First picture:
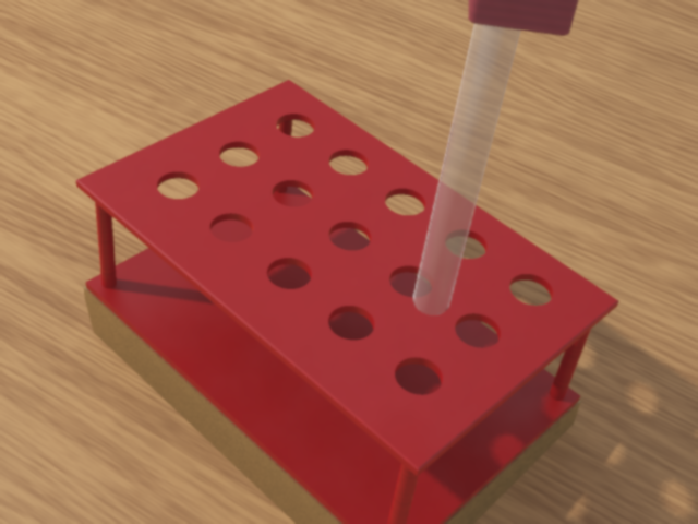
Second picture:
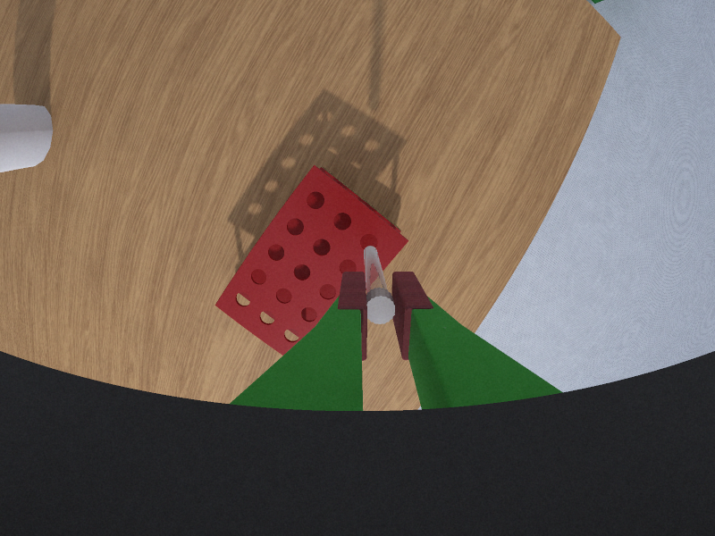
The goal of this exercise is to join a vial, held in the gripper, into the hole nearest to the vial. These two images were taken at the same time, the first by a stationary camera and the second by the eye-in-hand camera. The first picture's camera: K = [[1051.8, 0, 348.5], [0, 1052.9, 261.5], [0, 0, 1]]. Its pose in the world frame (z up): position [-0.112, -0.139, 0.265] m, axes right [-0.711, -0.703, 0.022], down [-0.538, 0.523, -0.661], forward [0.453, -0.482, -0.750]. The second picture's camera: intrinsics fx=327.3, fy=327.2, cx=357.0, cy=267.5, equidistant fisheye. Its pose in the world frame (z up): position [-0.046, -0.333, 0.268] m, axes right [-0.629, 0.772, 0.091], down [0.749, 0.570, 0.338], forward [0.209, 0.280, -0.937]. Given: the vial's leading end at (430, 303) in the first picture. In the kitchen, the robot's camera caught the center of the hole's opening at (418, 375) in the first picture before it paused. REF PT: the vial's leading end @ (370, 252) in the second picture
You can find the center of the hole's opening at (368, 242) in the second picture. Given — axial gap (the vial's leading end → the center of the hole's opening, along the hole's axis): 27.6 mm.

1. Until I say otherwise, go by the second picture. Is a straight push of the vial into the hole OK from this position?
Yes. It's lined up and straight, so push it straight in.
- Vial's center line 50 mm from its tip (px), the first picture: (469, 141)
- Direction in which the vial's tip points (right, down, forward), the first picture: [-0.11, 0.72, 0.69]
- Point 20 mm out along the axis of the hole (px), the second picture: (369, 248)
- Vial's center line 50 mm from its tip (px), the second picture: (374, 273)
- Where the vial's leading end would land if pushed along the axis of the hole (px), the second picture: (368, 244)
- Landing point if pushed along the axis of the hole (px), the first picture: (414, 375)
